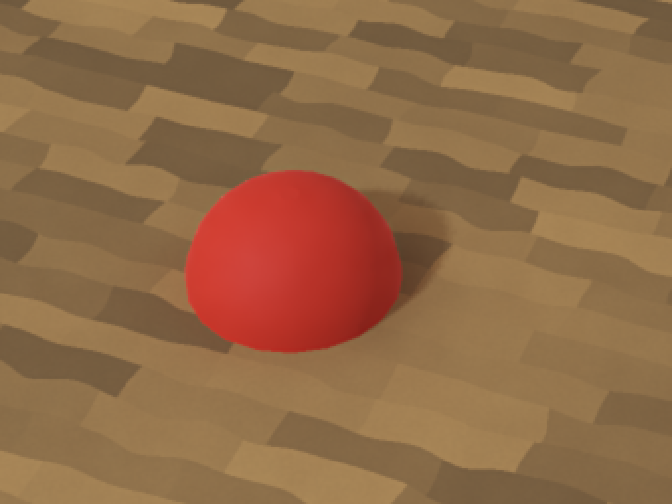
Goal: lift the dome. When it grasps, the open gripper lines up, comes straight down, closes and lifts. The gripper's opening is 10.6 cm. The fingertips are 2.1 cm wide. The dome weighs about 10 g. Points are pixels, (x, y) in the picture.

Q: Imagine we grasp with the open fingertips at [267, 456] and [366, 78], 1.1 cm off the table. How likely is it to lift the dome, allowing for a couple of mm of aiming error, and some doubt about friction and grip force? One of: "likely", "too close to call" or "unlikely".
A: too close to call
